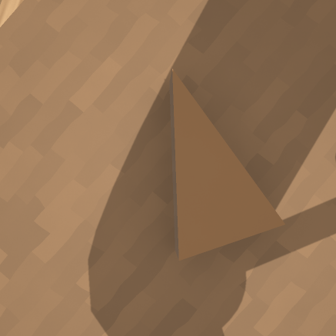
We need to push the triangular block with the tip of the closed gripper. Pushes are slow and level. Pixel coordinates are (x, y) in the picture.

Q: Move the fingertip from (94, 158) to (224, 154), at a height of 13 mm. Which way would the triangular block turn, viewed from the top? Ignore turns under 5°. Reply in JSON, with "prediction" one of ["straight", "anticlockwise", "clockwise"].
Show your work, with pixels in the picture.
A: In the picture, it goes mostly right.
The center of mass is at (207, 183).
The push's line passes above the center of mass.
Pushing right, above the center of mass, turns it clockwise.
Answer: {"prediction": "clockwise"}
